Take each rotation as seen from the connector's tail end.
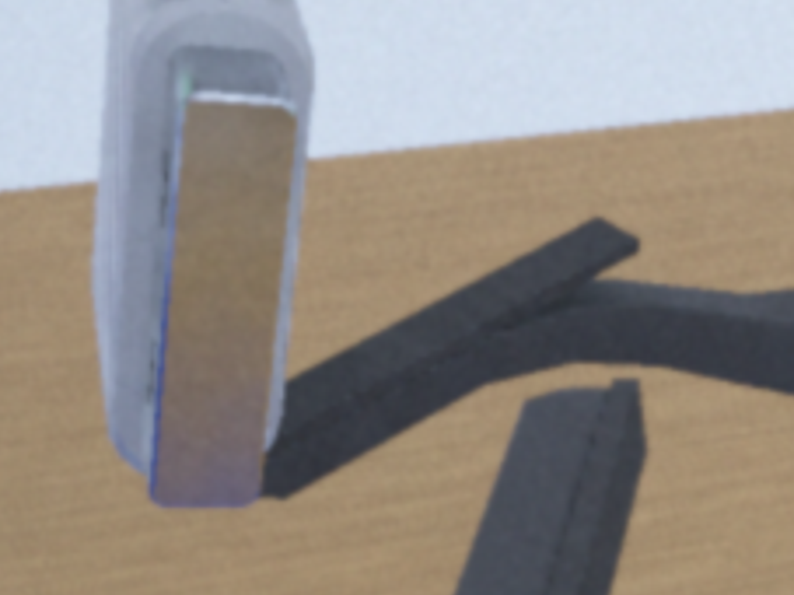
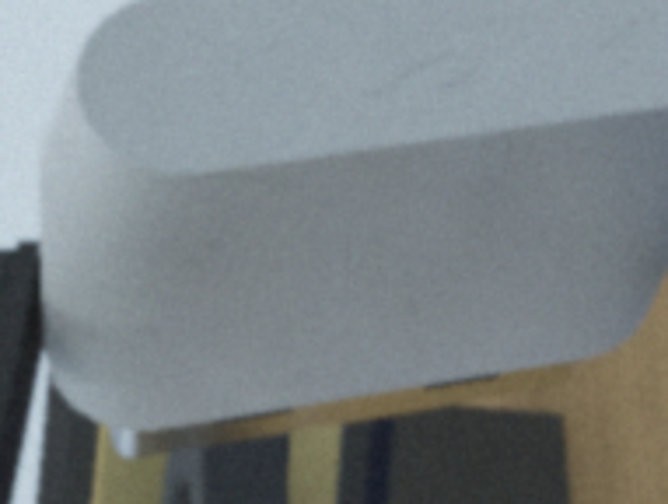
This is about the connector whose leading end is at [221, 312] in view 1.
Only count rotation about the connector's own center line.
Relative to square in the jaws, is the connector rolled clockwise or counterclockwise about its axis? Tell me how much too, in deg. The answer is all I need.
Counterclockwise, 12°
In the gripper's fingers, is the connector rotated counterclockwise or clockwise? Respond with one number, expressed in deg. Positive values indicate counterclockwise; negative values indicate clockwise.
12
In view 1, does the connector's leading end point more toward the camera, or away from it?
Toward
